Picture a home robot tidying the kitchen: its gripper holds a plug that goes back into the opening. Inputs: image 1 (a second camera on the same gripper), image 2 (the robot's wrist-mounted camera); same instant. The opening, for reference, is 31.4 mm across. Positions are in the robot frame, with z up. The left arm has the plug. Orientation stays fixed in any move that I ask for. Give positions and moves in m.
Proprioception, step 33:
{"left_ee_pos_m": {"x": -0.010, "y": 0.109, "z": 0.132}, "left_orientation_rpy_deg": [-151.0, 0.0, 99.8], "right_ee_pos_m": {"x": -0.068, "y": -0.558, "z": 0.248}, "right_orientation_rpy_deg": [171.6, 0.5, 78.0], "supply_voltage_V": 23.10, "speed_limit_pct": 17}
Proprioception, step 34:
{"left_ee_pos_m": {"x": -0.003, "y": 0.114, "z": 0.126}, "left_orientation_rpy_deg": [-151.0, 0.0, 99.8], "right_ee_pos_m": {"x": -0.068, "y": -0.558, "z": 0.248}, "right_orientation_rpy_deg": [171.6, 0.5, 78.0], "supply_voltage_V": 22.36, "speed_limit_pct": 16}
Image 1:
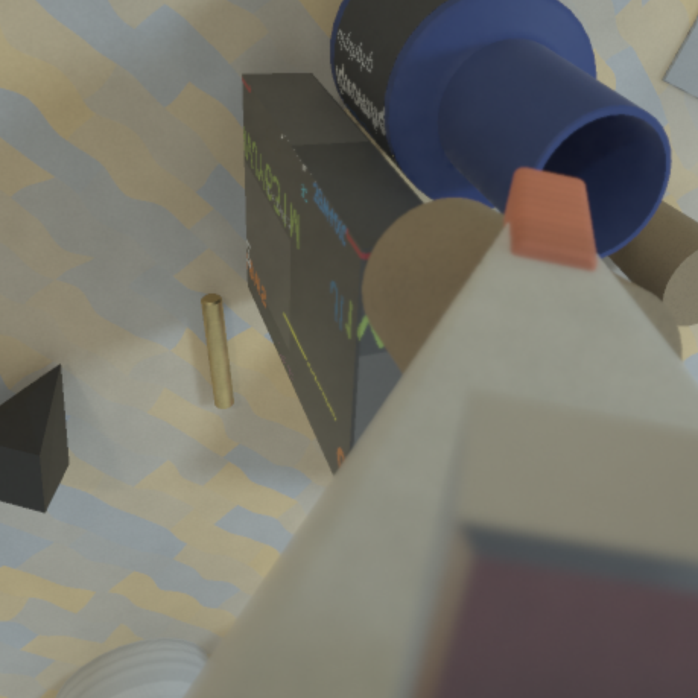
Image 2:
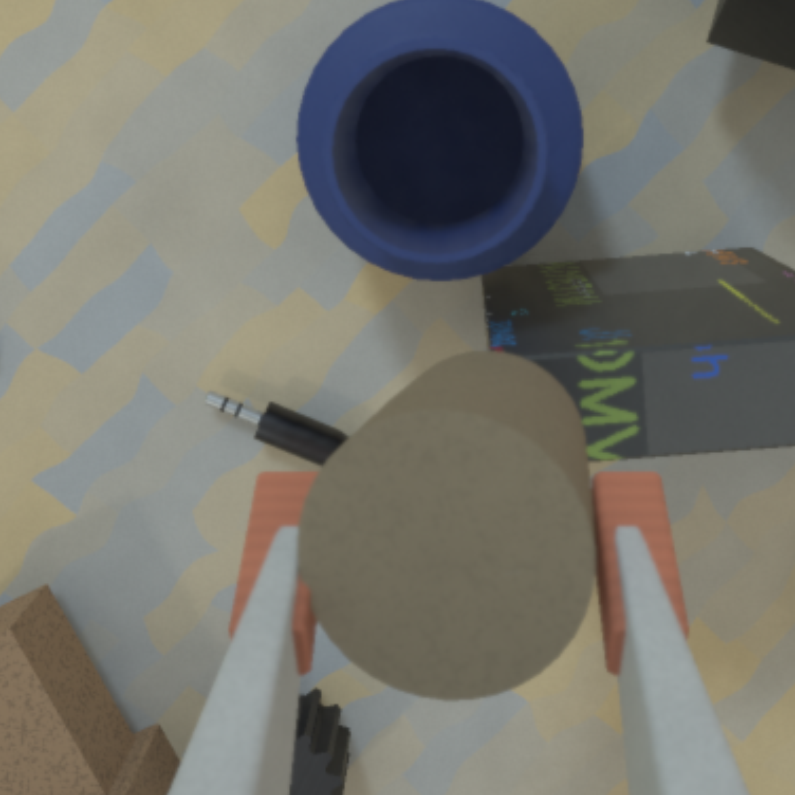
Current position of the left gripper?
{"x": -0.003, "y": 0.114, "z": 0.126}

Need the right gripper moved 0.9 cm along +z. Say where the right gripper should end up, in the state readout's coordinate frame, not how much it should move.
{"x": -0.068, "y": -0.558, "z": 0.257}
